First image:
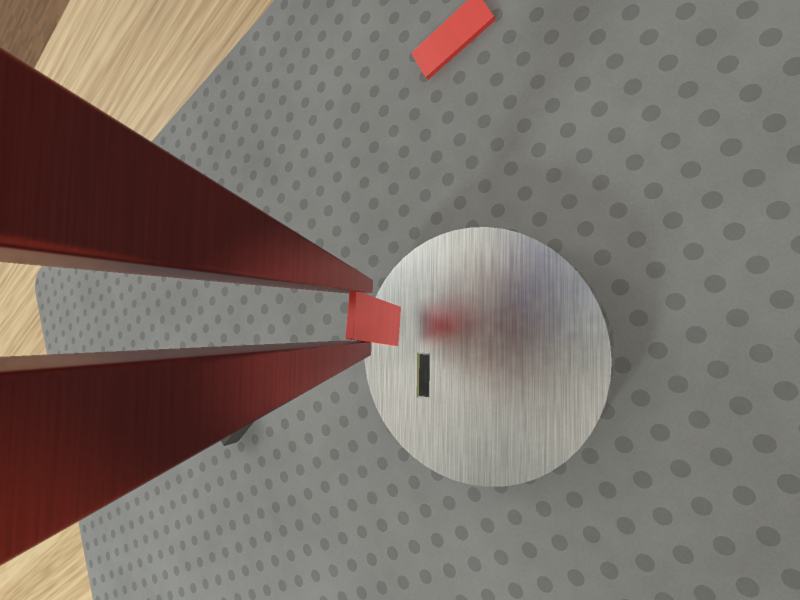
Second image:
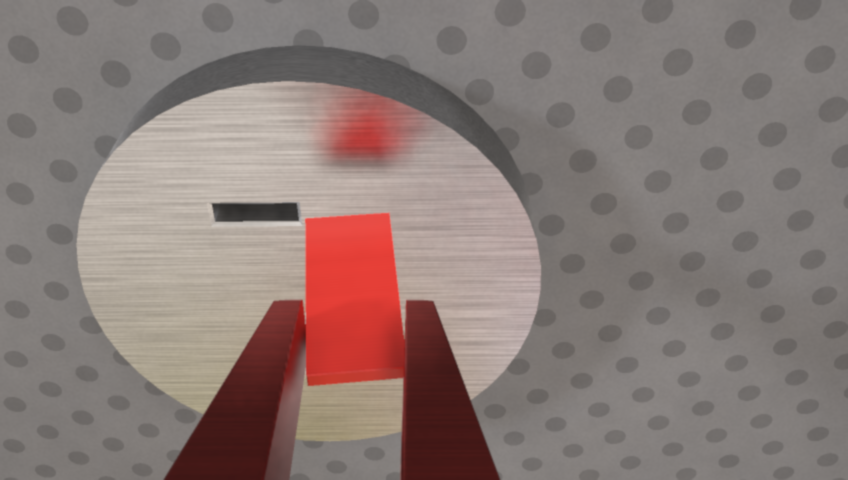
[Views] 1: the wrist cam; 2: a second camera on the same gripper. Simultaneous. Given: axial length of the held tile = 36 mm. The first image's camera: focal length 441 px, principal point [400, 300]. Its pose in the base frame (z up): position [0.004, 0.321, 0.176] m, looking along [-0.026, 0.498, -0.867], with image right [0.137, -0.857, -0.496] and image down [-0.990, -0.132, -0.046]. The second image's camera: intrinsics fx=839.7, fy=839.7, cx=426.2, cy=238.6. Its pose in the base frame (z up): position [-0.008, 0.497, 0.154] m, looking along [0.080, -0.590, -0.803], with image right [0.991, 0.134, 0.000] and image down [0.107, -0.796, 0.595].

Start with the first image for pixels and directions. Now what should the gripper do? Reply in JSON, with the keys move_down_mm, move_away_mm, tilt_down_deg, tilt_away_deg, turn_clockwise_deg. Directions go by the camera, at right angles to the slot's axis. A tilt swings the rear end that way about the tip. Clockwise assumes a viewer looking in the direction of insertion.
{"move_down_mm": 20.5, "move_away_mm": -3.3, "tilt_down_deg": 5, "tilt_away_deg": 7, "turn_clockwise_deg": -1}
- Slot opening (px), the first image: [423, 375]
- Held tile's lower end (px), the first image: [396, 326]
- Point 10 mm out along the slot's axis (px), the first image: [411, 378]
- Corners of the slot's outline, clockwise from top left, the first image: [418, 354], [428, 354], [428, 397], [418, 396]
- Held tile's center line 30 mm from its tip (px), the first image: [360, 317]
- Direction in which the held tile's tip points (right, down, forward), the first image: [0.39, 0.15, 0.91]
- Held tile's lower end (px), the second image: [347, 220]
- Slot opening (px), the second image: [255, 214]
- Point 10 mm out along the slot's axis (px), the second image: [246, 244]
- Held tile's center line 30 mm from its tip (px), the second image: [355, 345]
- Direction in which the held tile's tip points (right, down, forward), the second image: [-0.11, -0.68, 0.73]
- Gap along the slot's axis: 11 mm
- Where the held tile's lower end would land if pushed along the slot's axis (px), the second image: [352, 187]
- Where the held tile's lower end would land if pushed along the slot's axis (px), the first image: [410, 326]
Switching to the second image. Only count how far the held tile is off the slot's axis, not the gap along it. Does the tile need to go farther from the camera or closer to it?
Farther from the camera, by 11 mm.
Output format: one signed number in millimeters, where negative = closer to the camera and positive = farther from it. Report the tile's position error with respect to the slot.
-11
